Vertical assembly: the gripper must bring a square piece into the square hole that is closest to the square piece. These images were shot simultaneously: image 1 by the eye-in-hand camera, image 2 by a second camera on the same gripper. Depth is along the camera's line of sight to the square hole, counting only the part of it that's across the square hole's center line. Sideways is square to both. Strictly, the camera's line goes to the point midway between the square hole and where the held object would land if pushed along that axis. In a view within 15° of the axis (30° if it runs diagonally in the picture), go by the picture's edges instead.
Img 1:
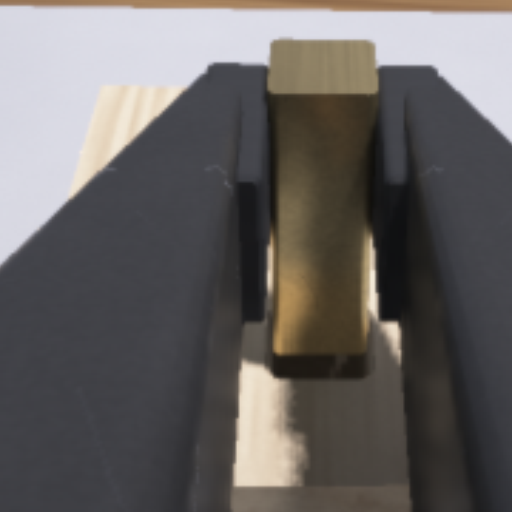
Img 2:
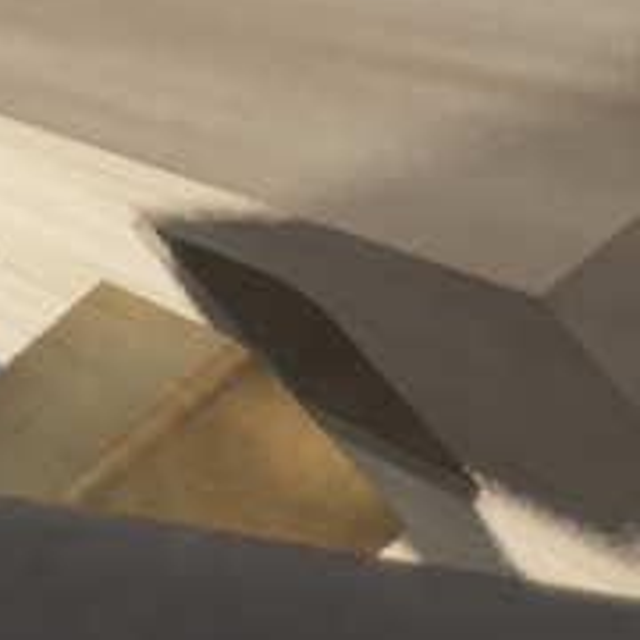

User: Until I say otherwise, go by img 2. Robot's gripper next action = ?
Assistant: It's lined up and straight, so slide it straight in.

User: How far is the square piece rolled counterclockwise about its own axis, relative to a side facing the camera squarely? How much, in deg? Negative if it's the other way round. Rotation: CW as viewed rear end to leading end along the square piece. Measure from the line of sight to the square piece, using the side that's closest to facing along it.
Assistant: -34.9
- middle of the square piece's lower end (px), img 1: [320, 321]
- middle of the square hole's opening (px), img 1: [320, 339]
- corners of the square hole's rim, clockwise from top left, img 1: [272, 306], [367, 306], [371, 375], [269, 376]
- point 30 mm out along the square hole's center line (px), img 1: [322, 133]
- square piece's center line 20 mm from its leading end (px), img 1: [321, 187]
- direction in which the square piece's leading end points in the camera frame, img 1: [-0.03, 0.81, 0.58]
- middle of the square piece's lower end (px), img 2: [245, 398]
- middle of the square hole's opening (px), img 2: [299, 357]
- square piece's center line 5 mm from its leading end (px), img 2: [154, 476]
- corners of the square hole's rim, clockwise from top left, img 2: [129, 224], [305, 294], [494, 510], [294, 410]
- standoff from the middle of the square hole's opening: 3 mm
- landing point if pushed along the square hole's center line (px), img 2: [294, 355]
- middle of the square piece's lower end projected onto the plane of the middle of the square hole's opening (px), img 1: [319, 338]

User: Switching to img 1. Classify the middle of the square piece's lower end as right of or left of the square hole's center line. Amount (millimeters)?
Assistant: 0 mm
